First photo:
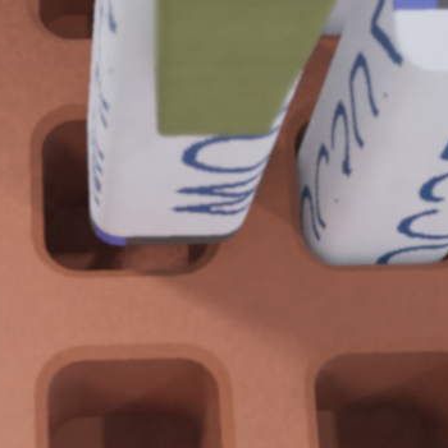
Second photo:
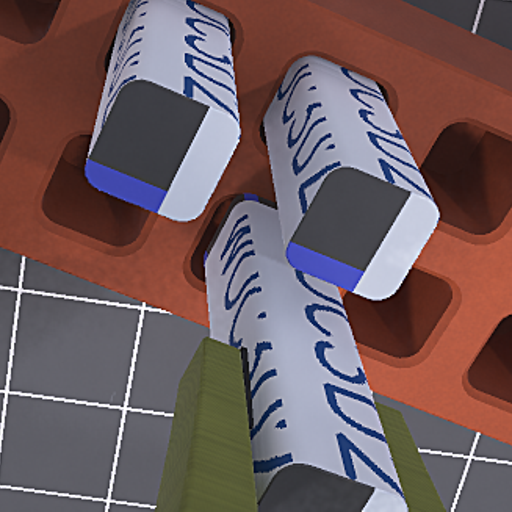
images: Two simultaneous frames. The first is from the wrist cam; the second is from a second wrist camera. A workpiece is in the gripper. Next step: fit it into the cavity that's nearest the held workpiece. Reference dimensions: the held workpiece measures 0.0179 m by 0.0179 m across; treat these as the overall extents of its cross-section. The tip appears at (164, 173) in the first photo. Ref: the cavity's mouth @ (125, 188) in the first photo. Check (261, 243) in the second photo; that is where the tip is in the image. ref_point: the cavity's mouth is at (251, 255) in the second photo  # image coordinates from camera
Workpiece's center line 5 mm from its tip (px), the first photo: (168, 156)
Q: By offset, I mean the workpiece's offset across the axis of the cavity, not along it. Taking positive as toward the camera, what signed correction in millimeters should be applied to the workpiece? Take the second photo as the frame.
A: -4 mm
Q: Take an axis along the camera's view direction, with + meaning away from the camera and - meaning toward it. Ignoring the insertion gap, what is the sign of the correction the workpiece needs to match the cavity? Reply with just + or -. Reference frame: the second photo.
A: +
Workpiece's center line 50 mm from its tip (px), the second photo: (295, 418)
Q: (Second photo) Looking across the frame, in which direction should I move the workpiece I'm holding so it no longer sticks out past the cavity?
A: To the left.
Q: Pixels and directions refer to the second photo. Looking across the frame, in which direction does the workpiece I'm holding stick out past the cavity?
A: To the right.
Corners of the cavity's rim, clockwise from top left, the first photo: (40, 114), (203, 111), (212, 263), (43, 267)
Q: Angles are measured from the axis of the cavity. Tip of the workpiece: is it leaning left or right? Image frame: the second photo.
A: Left.
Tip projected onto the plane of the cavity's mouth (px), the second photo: (259, 235)
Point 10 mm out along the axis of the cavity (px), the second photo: (254, 282)
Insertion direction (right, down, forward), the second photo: [0.00, -0.36, 0.93]
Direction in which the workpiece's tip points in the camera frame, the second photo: [-0.04, -0.35, 0.94]
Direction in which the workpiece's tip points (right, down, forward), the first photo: [-0.04, 0.25, 0.97]
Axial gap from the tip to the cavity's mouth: 3 mm
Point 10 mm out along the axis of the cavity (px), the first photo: (128, 151)
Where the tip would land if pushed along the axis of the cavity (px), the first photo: (162, 184)
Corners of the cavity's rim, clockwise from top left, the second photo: (226, 193), (321, 232), (274, 313), (182, 277)
